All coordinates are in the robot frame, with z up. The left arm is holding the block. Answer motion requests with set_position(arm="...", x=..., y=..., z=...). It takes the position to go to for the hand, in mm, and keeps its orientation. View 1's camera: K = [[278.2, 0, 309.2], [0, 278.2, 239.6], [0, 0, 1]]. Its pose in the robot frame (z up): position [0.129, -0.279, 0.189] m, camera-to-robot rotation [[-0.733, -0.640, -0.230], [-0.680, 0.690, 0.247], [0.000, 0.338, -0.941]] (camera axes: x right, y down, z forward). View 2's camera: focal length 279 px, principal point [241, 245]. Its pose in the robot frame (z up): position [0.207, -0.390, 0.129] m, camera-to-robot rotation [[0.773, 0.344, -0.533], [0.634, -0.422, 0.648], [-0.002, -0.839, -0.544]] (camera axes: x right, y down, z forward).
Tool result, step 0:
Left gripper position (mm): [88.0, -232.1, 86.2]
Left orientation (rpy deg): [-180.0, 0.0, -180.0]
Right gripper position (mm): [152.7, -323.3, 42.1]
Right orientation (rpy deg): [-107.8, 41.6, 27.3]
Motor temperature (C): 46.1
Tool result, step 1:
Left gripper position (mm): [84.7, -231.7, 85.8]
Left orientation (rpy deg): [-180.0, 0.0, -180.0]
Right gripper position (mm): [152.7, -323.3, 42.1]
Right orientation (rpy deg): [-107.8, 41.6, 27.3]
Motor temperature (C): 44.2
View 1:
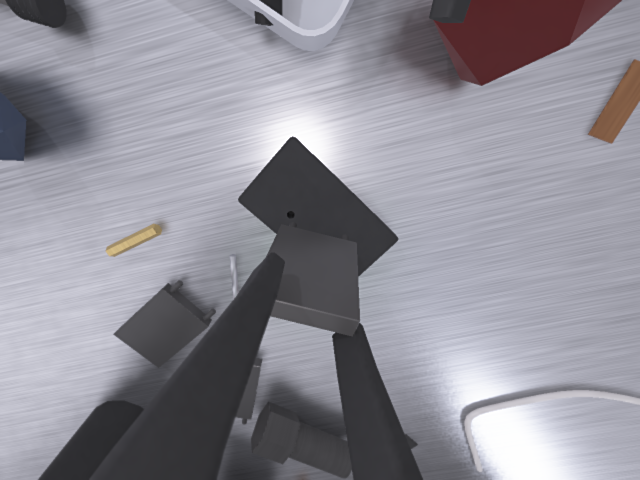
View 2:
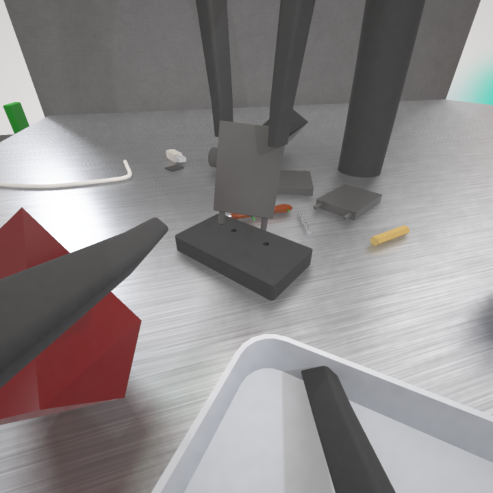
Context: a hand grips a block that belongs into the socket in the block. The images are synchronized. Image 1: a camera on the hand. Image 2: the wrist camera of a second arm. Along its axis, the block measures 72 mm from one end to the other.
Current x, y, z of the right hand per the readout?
[152.7, -323.3, 42.1]
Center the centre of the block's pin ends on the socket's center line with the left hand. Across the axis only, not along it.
set_position(arm="left", x=86.6, y=-224.9, z=85.8)
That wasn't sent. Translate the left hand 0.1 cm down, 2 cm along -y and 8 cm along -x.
set_position(arm="left", x=4.7, y=-251.7, z=84.8)
